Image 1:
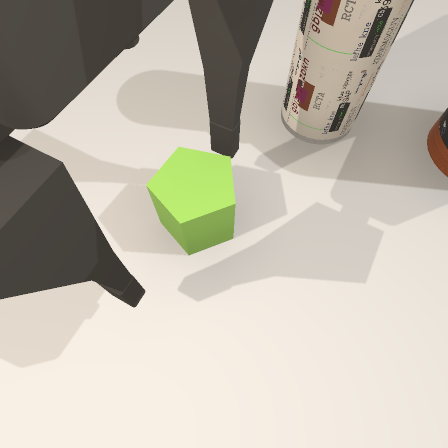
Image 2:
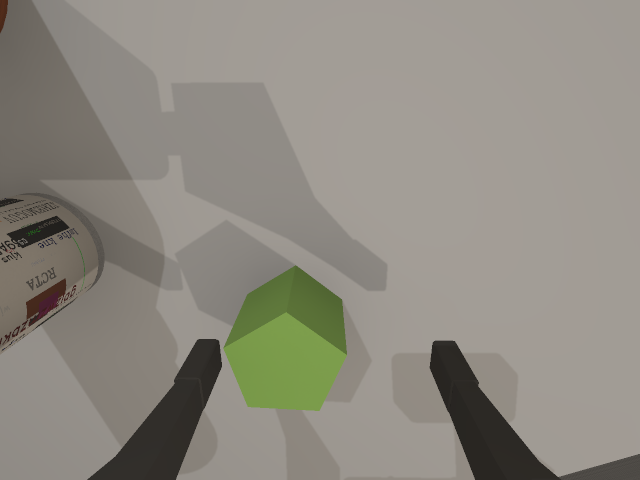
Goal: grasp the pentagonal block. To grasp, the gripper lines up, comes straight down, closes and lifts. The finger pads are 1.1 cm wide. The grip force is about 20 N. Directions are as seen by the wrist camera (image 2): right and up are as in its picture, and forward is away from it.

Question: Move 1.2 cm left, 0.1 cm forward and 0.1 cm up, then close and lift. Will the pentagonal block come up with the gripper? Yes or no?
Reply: Yes
